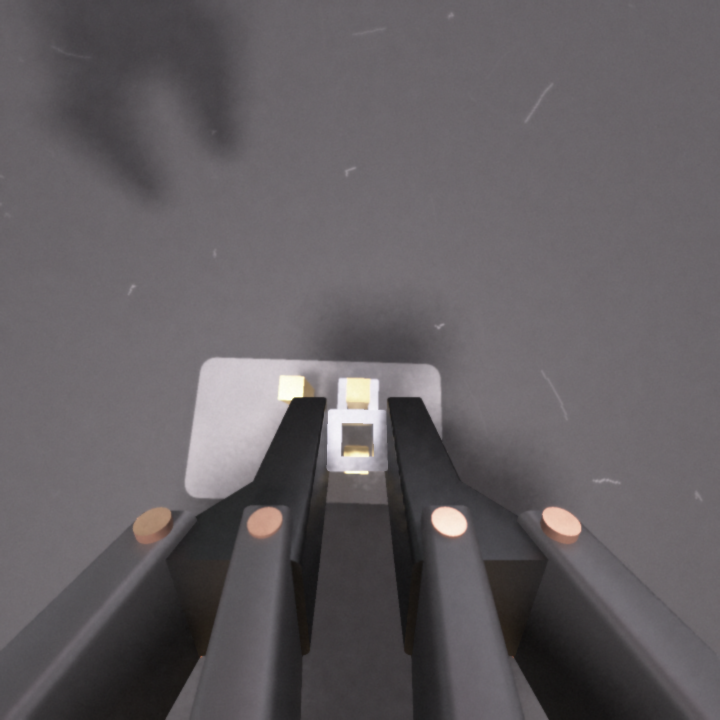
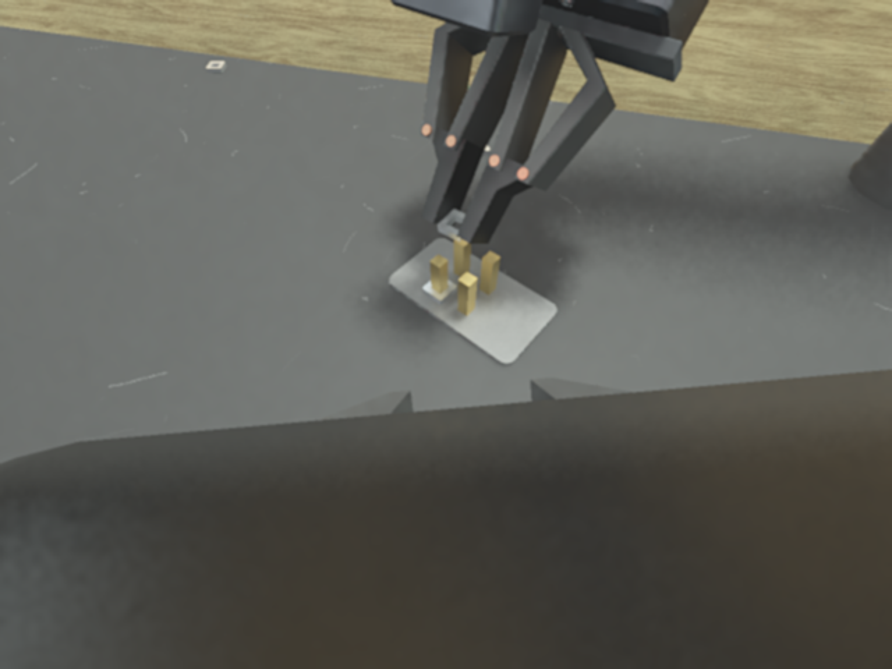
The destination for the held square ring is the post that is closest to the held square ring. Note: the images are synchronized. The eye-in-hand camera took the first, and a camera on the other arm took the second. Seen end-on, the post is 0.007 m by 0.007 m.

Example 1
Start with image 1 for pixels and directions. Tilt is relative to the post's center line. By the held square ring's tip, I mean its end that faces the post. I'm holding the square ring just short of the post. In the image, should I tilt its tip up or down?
Up
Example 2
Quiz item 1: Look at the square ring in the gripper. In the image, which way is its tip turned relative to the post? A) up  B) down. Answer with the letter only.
B
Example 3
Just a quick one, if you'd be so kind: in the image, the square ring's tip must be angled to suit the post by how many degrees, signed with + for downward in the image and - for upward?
-6°
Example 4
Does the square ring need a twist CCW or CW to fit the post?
It needs a 2° twist CW.
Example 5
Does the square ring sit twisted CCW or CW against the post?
It sits twisted 2° CCW.
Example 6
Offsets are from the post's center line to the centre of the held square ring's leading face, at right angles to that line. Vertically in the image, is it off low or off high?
High
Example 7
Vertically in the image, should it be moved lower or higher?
Lower
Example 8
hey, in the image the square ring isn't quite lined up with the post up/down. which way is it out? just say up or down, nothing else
up
